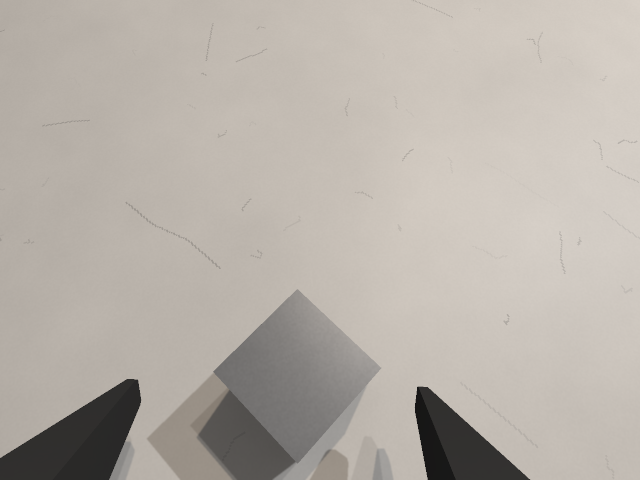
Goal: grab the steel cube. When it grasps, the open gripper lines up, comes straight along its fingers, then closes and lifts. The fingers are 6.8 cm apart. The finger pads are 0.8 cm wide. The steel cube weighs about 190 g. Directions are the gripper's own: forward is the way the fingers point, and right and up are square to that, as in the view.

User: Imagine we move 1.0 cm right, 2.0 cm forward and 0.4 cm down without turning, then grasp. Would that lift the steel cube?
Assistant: Yes.

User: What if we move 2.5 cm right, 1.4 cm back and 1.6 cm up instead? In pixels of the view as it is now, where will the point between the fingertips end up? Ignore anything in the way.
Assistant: [391, 379]
